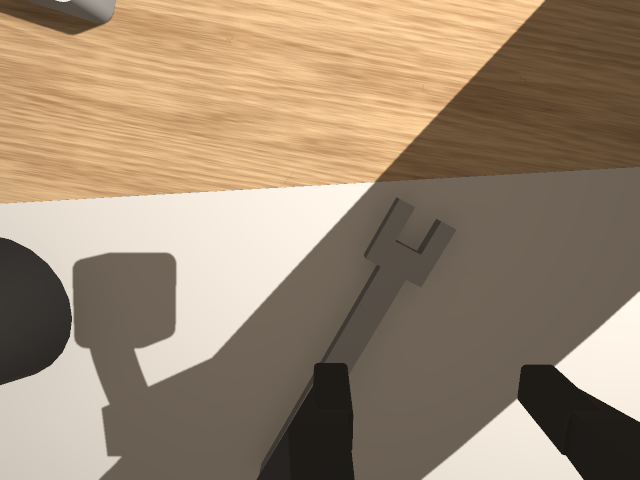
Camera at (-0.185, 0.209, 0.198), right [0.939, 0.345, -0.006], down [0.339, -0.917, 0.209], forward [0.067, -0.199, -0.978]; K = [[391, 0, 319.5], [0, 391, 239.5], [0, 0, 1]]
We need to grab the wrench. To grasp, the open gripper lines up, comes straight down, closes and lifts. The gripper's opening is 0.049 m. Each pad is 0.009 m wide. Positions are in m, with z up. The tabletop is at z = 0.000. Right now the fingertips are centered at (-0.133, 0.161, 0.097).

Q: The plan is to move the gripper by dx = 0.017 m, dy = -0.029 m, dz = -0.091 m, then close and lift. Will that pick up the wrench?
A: No

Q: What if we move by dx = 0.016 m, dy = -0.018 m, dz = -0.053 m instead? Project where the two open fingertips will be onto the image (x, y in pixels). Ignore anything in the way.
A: (359, 359) and (473, 360)

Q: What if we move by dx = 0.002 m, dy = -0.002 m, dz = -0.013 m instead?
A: (350, 365) and (503, 366)

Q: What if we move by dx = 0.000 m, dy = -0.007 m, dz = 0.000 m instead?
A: (338, 400) and (507, 402)

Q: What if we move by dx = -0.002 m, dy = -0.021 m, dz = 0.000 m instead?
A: (315, 438) and (480, 439)
